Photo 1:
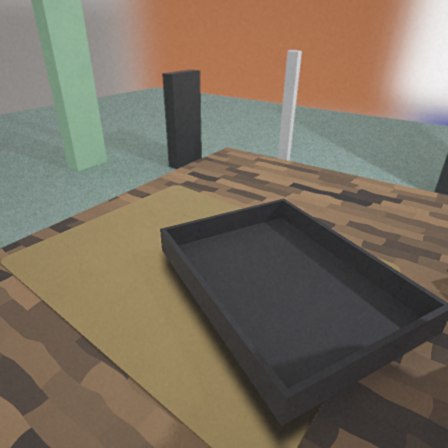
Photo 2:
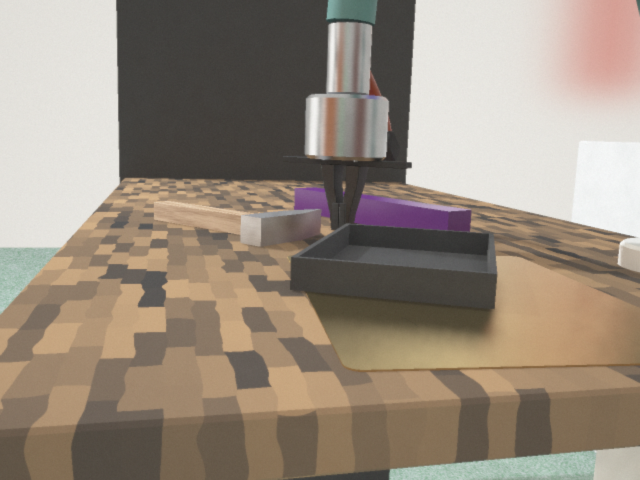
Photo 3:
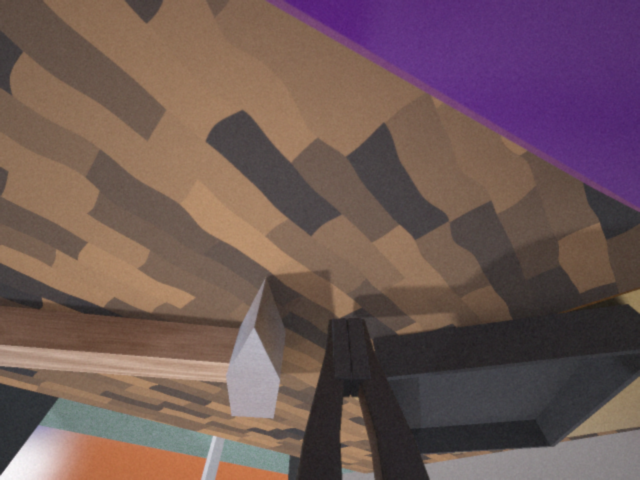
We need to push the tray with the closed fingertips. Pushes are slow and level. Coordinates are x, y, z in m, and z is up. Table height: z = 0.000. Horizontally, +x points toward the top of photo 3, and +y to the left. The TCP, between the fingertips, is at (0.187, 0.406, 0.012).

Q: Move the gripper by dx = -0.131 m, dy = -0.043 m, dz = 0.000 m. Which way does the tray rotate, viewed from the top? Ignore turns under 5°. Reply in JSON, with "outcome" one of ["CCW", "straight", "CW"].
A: {"outcome": "straight"}
